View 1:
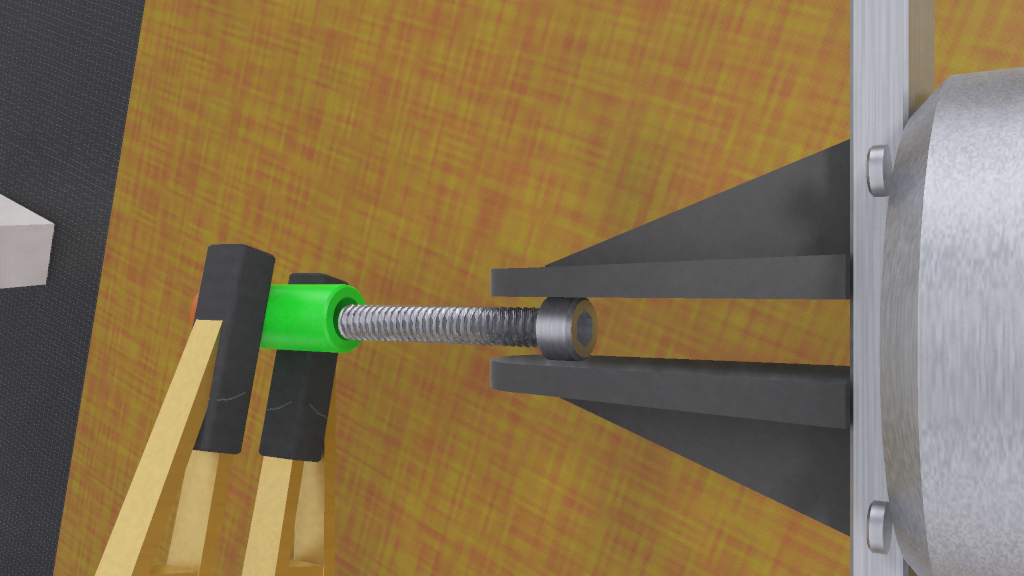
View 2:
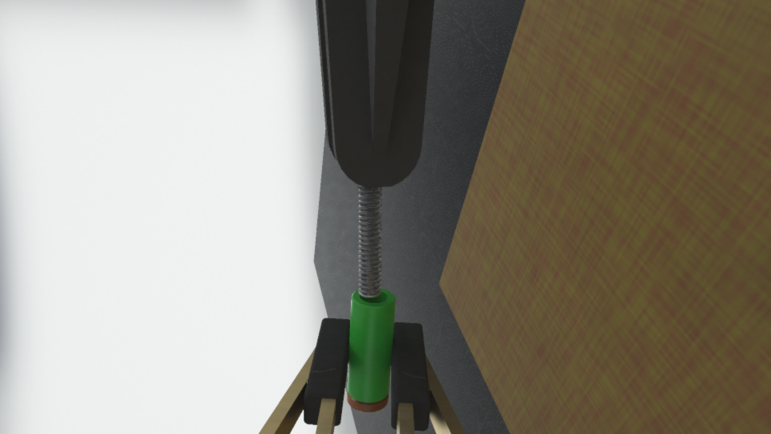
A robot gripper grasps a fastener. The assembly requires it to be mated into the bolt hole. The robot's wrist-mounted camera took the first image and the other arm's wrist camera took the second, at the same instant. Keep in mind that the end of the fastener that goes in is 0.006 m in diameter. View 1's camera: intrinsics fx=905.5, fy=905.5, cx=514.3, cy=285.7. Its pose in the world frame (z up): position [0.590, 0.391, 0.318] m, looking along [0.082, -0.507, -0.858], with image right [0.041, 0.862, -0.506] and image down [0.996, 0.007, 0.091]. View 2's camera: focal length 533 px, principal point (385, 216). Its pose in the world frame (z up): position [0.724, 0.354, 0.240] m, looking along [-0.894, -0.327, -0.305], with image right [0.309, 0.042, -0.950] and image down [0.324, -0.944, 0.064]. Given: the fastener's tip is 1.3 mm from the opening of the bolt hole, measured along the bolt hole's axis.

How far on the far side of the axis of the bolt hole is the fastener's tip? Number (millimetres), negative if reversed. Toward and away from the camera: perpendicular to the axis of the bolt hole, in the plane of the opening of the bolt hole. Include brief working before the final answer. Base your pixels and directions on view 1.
View 1: tip at (349, 322), bolt hole at (347, 318)
View 2: tip at (370, 293), bolt hole at (373, 296)
Let g be the gap along the axis, d the offset away from view 1's camera, and s the offset downward in view 1
s ≈ 0.5 mm
In view 1 it looks 0.3 mm out along the axis: 0.77 g + 0.64 d = 0.3
In view 2 it looks -1.0 mm across the axis (right is positive): 0.98 d + 0.18 s = -1.0
Solving: g = 1.3 mm, d = -1.1 mm
So: -1.1

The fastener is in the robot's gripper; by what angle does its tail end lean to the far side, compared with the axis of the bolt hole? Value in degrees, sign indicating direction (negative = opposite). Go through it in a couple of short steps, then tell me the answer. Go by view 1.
Tip at (349, 322)
30 mm back along its center line: (499, 326)
If it were straight, that would be at (504, 326)
The difference has a component of 5.2 px to the near side
At about 3.35 px/mm, that's 5.2 / 3.35 = 1.6 mm
Its tail end leans asin(1.6 / 30) = 3° that way, so its tip points to the far side
So: -3

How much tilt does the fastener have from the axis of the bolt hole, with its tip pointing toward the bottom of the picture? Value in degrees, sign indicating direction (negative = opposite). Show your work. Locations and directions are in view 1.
Tip at (349, 322)
30 mm back along its center line: (499, 326)
If it were straight, that would be at (504, 326)
The difference has a component of 0.4 px toward the top of the picture
At about 6.68 px/mm, that's 0.4 / 6.68 = 0.1 mm
Its tail end leans asin(0.1 / 30) = 0° that way
So: 0
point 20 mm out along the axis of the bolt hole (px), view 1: (446, 321)
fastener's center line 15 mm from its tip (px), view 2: (369, 238)
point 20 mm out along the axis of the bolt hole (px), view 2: (378, 223)
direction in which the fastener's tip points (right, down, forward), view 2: [-0.01, 0.94, 0.33]
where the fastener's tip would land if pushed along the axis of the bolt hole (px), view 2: (369, 297)
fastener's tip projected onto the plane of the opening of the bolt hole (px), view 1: (343, 321)

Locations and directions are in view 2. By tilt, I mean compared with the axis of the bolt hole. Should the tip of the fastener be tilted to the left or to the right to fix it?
The tip should be tilted to the left.

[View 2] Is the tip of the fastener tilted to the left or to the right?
The tip is tilted to the right.
